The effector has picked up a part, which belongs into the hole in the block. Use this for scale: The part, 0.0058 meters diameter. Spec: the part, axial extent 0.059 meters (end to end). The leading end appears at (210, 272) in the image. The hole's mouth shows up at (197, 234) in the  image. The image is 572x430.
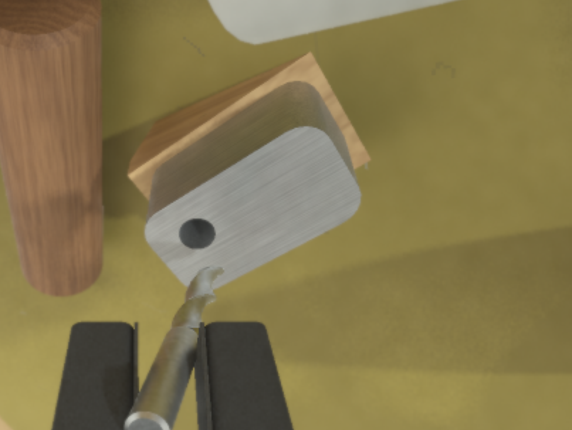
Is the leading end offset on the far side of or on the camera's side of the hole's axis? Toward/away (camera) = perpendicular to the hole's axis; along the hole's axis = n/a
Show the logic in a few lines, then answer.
Leading end at (210, 272), hole at (197, 234)
Gap along the axis ≈ 11.3 mm
Pushed straight in, it lands at (210, 240)
Its miss has a component of 5.8 px away from the camera
Scale that way ≈ 4.02 px/mm
Offset = 5.8 / 4.02 = 1.4 mm
Answer: Far side
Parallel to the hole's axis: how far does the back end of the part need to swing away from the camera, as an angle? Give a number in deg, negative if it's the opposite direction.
18
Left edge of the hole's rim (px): (178, 233)
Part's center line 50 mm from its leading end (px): (161, 396)
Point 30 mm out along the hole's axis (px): (192, 329)
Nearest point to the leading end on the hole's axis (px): (195, 266)
